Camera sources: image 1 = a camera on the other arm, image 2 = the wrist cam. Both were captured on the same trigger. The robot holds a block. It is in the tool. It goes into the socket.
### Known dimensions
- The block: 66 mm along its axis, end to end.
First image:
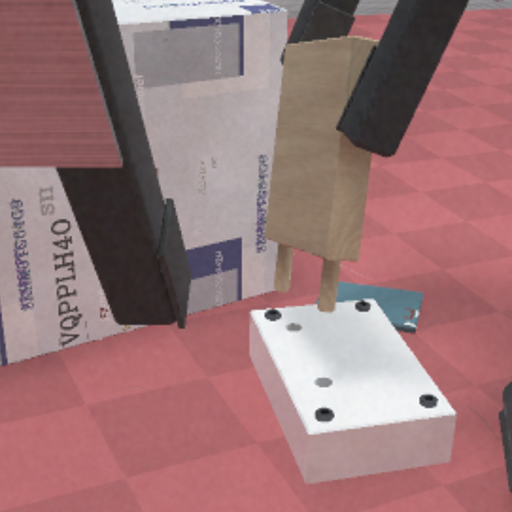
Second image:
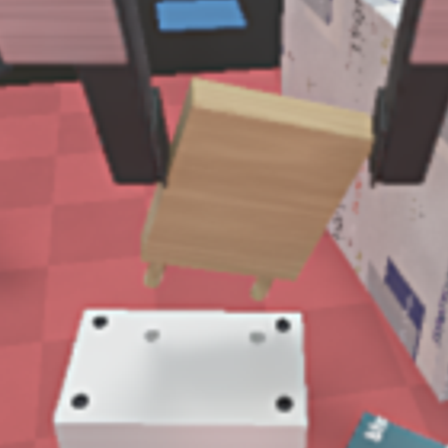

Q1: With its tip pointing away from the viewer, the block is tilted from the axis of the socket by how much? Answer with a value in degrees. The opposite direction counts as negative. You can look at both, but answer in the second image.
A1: 11
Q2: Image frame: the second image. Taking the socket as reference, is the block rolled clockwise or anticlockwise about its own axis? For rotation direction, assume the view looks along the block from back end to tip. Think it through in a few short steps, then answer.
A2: Across its tip, its midline runs from (143, 281) to (264, 296)
Matched to the socket, that would run from (143, 275) to (264, 302)
So it's rolled about 7° anticlockwise
Answer: anticlockwise
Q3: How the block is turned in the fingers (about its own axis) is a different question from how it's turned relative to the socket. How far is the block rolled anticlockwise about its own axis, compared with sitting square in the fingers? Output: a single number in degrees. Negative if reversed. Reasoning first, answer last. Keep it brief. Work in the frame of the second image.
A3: Across its tip, its midline runs from (143, 281) to (264, 296)
Square in the fingers, that would run from (143, 276) to (264, 300)
So it's rolled about 5° anticlockwise
Answer: 5
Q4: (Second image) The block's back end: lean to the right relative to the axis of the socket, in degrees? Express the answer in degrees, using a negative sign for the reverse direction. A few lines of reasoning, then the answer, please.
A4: Tip at (205, 288)
50 mm back along its center line: (262, 162)
If it were straight, that would be at (200, 130)
The difference has a component of 60.1 px to the right
At about 4.36 px/mm, that's 60.1 / 4.36 = 13.8 mm
Its back end leans asin(13.8 / 50) = 16° that way, so its tip points to the left
Answer: 16
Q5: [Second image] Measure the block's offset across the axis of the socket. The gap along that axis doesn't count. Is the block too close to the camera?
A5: No.
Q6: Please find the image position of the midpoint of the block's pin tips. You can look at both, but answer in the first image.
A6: (302, 300)
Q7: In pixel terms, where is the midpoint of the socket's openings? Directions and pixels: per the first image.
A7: (307, 353)
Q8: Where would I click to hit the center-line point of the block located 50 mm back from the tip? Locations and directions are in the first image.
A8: (324, 108)
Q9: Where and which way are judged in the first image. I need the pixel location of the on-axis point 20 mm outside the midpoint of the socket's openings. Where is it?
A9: (310, 288)
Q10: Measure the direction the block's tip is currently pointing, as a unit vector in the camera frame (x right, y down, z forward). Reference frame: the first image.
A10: [-0.12, 0.98, 0.15]
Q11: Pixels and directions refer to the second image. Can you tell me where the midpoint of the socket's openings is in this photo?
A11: (204, 336)
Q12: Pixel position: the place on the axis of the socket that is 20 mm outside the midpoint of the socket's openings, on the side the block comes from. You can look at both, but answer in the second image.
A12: (202, 283)
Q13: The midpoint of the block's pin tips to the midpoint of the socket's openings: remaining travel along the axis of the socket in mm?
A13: 16.2 mm
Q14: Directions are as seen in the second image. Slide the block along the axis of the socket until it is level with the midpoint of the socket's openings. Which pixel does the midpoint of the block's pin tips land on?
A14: (206, 330)
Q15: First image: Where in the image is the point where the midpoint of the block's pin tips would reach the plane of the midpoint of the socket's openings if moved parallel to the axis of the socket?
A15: (300, 353)
